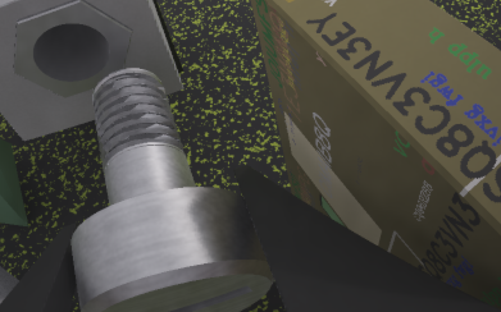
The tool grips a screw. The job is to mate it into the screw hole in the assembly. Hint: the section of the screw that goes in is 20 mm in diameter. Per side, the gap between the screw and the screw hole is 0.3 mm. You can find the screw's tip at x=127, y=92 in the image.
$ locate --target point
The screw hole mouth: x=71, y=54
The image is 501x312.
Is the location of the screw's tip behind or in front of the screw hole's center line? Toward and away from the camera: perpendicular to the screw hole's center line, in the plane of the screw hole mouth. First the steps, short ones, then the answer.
Leading end at x=127, y=92, screw hole at x=71, y=54
Gap along the axis ≈ 7.0 mm
Pushed straight in, it lands at x=123, y=75
Its miss has a component of 28.3 px away from the viewer
Scale that way ≈ 2.67 px/mm
Offset = 28.3 / 2.67 = 10.6 mm
Final answer: Behind

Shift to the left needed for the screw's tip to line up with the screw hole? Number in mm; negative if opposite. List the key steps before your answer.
Leading end at x=127, y=92, screw hole at x=71, y=54
Gap along the axis ≈ 7.0 mm
Pushed straight in, it lands at x=123, y=75
Its miss has a component of 48.2 px to the right
Scale that way ≈ 3.65 px/mm
Offset = 48.2 / 3.65 = 13.2 mm
Final answer: 13.2
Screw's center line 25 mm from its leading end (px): x=145, y=166
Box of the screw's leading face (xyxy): [94, 68, 160, 114]
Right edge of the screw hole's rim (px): x=109, y=48
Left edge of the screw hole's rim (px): x=33, y=58
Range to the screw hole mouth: 12.7 cm
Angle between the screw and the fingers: 34°
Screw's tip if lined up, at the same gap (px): x=73, y=71
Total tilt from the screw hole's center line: 0°
